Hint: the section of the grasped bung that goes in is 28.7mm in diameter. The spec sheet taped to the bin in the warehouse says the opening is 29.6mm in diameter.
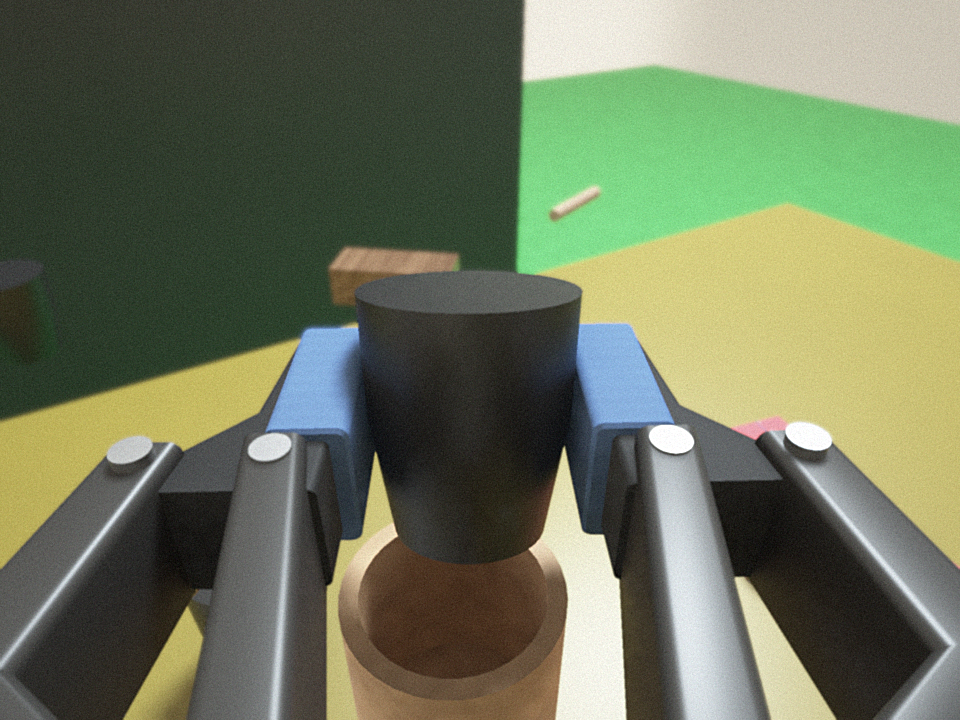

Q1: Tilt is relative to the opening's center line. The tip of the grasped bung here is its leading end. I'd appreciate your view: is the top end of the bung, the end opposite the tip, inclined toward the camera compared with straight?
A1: No
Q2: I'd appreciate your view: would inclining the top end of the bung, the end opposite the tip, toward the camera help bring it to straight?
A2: Yes
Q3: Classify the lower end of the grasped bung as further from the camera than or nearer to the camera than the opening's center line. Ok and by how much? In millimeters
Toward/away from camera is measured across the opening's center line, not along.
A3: Further, 2.8 mm
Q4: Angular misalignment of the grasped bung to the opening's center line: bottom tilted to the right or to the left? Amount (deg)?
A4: Left, 1 degree
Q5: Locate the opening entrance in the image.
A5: x=453, y=589
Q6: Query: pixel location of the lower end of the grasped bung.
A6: x=469, y=520
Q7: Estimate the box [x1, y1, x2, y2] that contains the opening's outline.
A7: [358, 520, 548, 678]
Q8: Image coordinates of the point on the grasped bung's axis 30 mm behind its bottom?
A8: x=468, y=326
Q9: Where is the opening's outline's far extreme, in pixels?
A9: x=452, y=519
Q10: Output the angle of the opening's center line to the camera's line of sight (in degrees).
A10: 38 degrees
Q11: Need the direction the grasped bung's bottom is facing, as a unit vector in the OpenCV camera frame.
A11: [0.00, 0.96, 0.29]
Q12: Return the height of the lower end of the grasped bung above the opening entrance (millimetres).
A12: 12.1 mm
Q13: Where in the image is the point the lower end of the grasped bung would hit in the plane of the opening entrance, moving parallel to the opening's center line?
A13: x=470, y=574
